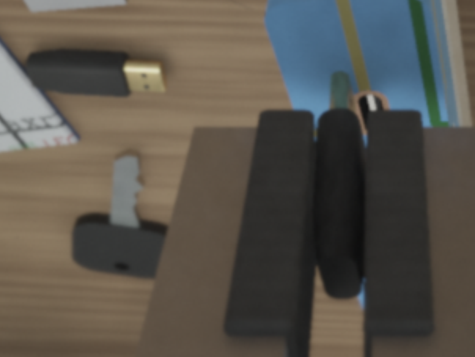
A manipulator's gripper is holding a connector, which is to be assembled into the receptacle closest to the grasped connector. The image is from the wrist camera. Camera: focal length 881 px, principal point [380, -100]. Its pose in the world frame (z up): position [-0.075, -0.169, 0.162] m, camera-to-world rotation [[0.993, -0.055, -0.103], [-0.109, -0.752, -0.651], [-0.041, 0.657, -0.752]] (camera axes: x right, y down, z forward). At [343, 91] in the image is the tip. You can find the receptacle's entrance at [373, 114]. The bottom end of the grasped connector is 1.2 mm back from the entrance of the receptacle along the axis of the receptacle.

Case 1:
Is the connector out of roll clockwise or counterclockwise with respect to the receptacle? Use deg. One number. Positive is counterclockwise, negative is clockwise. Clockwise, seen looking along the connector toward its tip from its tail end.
-1
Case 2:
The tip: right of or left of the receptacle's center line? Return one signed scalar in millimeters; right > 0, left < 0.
-4
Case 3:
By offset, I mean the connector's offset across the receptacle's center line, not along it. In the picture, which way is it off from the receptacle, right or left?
left
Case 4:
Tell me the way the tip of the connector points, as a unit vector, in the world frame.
[-0.07, -0.08, -0.99]
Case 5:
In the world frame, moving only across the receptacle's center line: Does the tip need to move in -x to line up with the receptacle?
no
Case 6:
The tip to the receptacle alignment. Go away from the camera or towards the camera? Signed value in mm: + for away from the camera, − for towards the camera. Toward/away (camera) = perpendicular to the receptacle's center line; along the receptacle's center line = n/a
6
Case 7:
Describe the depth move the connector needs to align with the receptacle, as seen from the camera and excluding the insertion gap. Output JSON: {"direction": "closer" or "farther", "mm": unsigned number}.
{"direction": "farther", "mm": 6}
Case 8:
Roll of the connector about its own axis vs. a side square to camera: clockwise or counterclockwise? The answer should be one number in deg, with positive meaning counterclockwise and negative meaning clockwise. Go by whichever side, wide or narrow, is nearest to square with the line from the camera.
9
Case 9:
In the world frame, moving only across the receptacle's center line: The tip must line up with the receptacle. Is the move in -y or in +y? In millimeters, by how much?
7 mm -y
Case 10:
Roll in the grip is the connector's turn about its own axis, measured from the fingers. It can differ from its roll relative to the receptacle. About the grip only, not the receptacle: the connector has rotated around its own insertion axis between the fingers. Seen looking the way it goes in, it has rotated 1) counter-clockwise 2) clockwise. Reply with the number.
1
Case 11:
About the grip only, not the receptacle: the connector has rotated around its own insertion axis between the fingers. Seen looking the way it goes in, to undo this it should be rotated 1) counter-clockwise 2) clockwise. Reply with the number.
2
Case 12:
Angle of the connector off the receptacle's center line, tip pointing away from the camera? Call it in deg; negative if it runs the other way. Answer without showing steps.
5
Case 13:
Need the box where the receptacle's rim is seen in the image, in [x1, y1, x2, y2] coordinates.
[357, 94, 388, 133]
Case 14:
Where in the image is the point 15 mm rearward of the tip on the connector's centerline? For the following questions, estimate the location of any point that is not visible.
[341, 190]
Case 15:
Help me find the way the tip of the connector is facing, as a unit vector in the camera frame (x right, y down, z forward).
[-0.02, -0.59, 0.81]
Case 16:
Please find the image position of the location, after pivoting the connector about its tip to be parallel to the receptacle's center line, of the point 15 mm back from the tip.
[333, 197]
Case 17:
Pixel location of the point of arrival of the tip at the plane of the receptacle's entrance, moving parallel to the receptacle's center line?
[344, 84]
